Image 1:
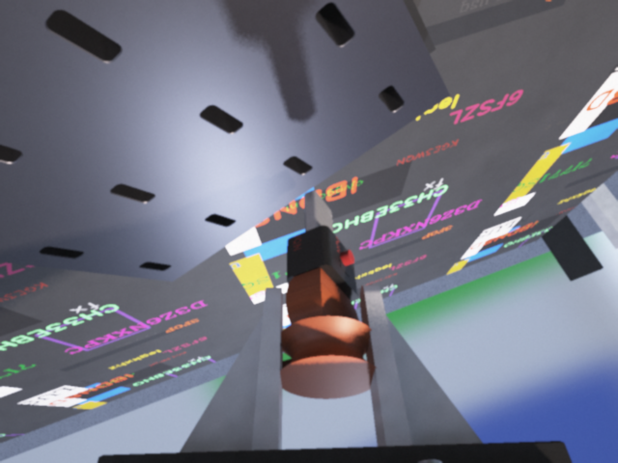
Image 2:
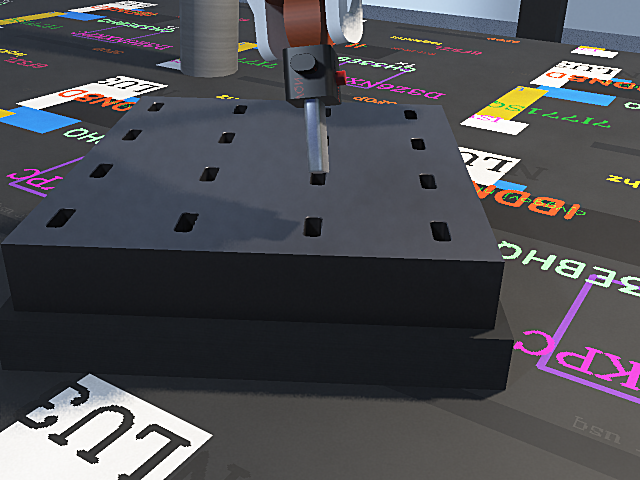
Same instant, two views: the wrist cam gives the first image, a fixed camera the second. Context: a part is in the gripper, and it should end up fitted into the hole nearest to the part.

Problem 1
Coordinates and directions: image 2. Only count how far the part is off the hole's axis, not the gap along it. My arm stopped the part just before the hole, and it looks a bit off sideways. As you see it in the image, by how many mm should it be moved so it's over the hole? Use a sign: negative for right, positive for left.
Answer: +2 mm

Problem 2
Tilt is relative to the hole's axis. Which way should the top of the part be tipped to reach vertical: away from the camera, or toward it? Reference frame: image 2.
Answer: toward

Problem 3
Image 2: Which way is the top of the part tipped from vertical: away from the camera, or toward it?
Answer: away

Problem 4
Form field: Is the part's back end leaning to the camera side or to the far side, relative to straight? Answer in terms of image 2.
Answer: The back end leans 24.4° to the far side.

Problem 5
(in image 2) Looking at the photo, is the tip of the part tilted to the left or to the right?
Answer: To the right.

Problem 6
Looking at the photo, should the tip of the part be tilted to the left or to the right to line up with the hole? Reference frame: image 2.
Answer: To the left.

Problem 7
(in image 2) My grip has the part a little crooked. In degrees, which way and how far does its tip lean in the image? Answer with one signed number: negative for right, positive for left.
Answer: -4.9°
